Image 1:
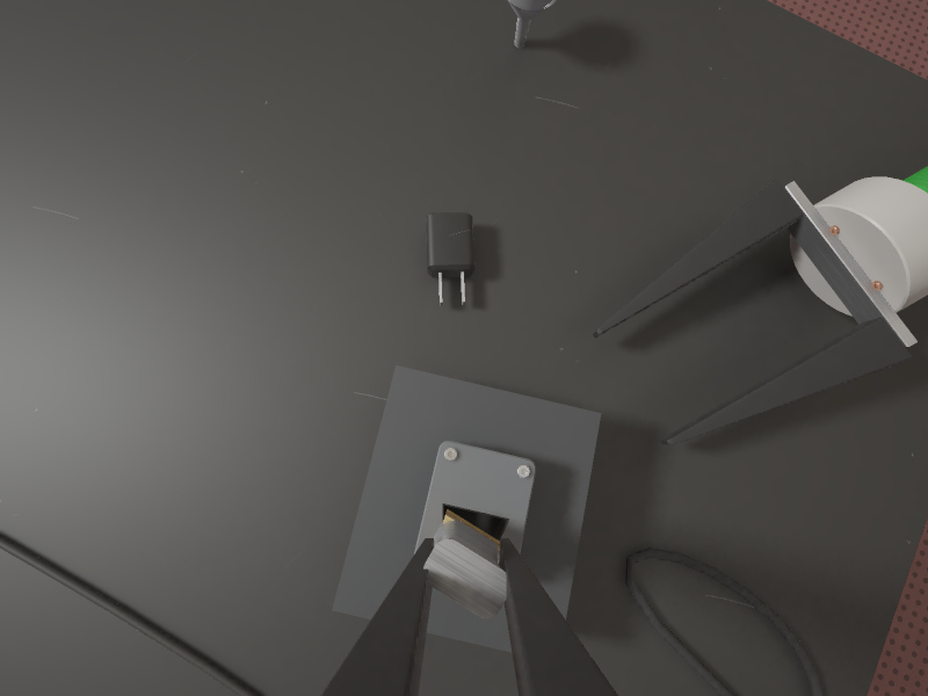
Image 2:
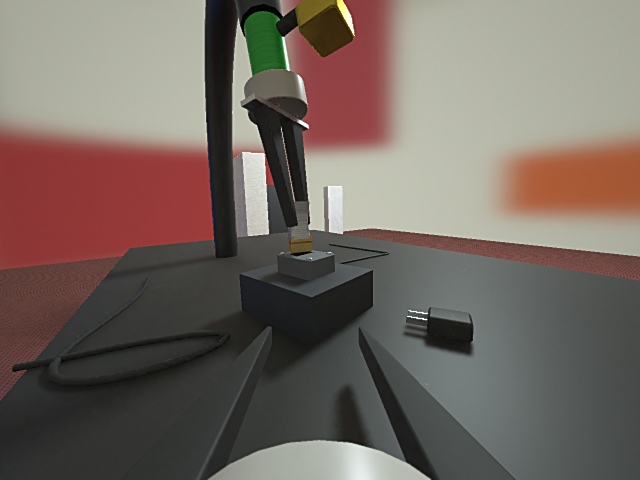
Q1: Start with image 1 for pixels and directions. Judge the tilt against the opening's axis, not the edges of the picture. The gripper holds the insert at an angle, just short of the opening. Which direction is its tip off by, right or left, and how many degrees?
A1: Right, 3 degrees

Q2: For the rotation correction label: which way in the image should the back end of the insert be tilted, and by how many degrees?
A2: Right, 3°

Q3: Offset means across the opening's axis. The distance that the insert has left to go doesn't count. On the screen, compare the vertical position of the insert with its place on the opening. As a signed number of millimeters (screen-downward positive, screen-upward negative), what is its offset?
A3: +3.7 mm

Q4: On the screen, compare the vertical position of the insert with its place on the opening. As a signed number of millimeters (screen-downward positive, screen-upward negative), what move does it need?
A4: -3.7 mm

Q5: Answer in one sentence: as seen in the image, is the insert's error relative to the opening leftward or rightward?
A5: Its error is leftward.

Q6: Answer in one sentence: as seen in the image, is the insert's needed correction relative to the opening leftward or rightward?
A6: Its needed correction is rightward.

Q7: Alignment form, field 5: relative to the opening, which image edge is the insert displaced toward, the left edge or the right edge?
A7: Left edge

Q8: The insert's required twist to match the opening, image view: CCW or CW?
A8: CCW
